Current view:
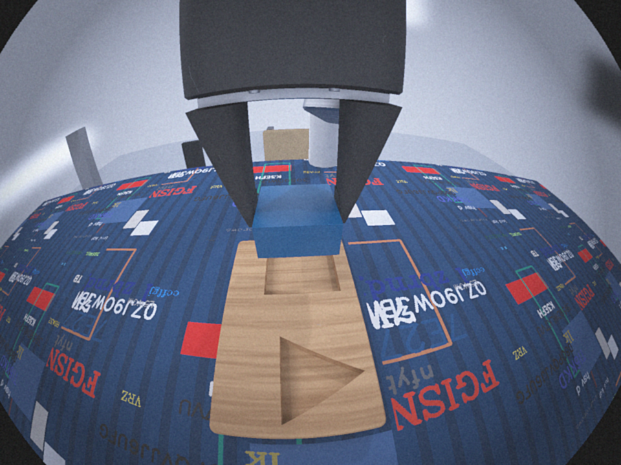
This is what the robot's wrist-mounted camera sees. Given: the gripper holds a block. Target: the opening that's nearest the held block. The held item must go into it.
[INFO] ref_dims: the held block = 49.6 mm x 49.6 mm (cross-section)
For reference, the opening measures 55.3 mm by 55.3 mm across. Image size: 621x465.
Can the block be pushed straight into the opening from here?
Yes. It's lined up and straight, so push it straight in.
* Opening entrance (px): (300, 265)
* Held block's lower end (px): (297, 231)
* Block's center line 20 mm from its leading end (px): (296, 206)
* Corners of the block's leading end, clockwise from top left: (264, 213), (327, 210), (339, 254), (257, 258)
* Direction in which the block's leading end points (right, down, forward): [0.00, 0.79, 0.61]
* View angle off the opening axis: 43°
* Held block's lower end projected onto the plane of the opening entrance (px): (298, 266)
